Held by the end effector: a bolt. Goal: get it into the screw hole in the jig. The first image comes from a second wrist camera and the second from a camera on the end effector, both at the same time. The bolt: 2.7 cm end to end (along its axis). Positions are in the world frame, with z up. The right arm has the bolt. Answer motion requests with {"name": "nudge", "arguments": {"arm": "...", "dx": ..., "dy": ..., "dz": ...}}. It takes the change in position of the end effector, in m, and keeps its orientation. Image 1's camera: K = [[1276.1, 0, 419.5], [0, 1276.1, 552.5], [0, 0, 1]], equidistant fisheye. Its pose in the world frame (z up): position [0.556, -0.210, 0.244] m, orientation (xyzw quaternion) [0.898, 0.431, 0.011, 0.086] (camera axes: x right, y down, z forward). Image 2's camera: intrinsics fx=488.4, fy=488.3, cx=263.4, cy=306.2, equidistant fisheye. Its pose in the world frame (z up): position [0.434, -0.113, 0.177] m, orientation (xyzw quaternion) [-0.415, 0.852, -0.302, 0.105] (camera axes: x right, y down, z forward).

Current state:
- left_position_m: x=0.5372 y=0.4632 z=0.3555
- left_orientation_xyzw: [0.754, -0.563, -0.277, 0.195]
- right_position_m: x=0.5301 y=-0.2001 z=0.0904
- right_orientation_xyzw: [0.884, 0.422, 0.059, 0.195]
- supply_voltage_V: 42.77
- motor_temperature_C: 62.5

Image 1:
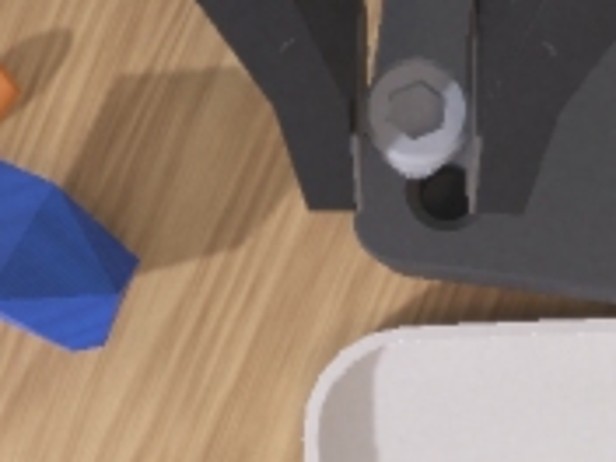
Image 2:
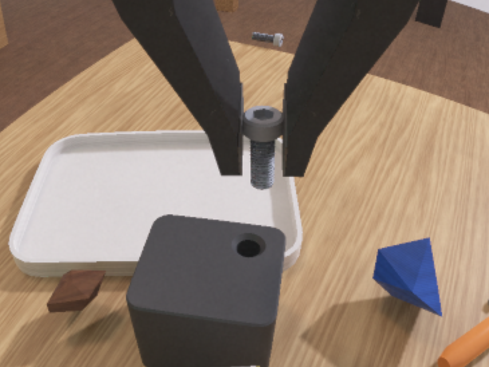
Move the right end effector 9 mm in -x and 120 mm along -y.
{"name": "nudge", "arguments": {"arm": "right", "dx": -0.0090, "dy": -0.1200, "dz": 0.0000}}
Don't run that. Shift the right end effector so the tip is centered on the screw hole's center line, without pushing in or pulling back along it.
{"name": "nudge", "arguments": {"arm": "right", "dx": 0.0032, "dy": 0.0013, "dz": 0.0000}}
